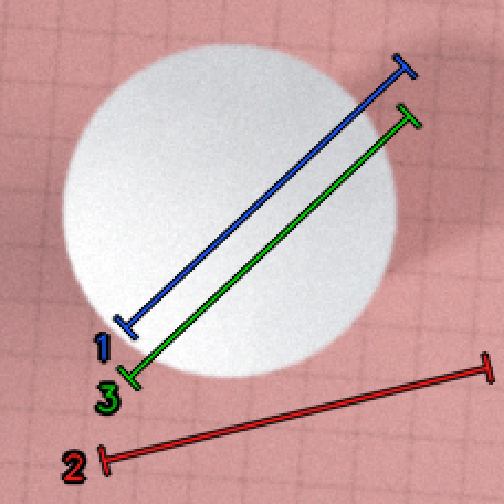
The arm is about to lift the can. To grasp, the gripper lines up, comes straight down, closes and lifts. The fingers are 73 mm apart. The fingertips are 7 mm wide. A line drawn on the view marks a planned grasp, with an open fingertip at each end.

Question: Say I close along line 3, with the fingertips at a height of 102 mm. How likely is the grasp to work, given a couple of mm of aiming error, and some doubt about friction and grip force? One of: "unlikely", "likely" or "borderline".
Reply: likely
